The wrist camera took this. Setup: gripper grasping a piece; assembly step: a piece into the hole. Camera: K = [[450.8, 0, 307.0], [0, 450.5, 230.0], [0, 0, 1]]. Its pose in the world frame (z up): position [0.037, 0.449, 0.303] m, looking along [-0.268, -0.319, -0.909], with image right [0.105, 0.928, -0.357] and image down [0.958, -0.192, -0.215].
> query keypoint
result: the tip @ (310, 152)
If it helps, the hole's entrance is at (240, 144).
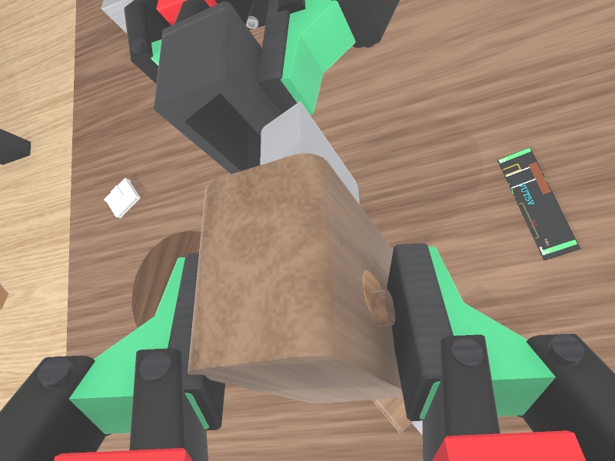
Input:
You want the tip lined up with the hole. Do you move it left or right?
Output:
Left
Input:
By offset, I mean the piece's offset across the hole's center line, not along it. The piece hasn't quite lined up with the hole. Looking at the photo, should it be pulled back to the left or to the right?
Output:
It should be pulled back to the left.
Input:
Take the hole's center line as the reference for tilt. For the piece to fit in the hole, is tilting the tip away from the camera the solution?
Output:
No
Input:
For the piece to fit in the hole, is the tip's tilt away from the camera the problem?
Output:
Yes
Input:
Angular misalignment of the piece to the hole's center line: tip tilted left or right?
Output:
Right
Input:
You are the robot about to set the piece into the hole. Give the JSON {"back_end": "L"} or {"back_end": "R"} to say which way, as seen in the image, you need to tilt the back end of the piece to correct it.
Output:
{"back_end": "R"}
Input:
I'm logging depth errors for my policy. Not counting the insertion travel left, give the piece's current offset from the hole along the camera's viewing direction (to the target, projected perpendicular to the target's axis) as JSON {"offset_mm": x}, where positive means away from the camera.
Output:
{"offset_mm": -9.6}
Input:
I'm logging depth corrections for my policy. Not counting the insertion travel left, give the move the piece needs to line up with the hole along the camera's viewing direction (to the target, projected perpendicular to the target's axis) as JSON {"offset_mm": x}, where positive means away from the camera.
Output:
{"offset_mm": 9.6}
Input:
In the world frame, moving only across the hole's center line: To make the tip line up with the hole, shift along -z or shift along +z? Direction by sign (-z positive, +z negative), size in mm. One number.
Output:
1.4
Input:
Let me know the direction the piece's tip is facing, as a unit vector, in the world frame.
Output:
[-0.98, 0.00, -0.22]
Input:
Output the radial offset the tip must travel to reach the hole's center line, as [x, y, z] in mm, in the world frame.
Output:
[0.2, -19.7, -1.4]
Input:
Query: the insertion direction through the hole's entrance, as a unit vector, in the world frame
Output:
[-0.99, 0.00, -0.16]
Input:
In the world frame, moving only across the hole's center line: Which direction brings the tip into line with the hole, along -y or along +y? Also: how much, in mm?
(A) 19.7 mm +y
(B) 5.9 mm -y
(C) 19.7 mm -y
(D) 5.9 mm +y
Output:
C
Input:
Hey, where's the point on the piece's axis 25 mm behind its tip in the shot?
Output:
(314, 249)
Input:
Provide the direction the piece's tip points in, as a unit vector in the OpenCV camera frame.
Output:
[-0.02, -0.89, 0.46]
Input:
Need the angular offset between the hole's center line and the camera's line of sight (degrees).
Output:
55
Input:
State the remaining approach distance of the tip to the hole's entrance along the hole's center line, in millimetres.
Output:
9.0 mm
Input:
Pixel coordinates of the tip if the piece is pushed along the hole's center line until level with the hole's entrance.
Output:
(309, 121)
